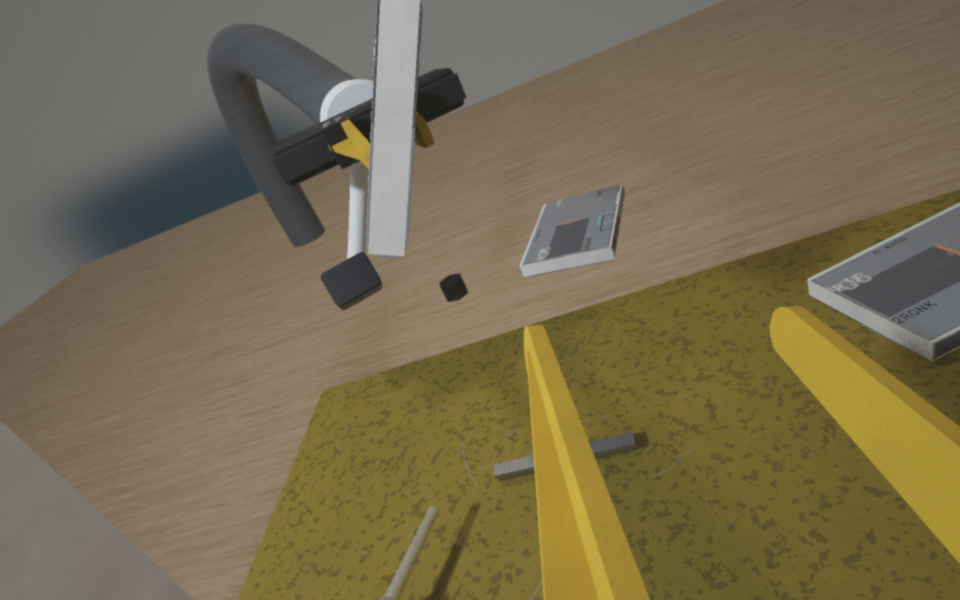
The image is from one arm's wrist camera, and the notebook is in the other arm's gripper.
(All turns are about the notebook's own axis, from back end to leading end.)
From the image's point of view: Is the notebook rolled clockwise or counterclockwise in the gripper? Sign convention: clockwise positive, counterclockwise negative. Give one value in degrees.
+30
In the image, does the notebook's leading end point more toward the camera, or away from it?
toward
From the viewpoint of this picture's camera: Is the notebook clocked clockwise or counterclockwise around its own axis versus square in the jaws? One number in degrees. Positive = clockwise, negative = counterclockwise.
+30
